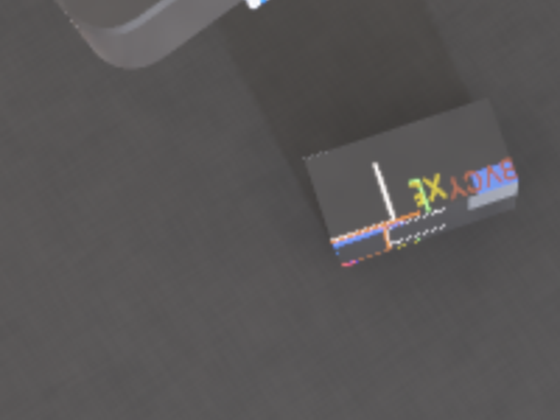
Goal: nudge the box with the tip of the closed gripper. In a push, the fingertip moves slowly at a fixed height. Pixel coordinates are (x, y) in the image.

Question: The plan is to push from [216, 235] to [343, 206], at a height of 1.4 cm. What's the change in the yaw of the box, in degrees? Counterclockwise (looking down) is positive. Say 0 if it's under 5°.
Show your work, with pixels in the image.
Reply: In the image, it goes mostly right.
The center of mass is at [413, 184]. Projected to the push's height, it's at [414, 190].
The push's line passes through the center of mass.
Pushing right, through the center of mass, slides it with almost no turn.
Answer: 0
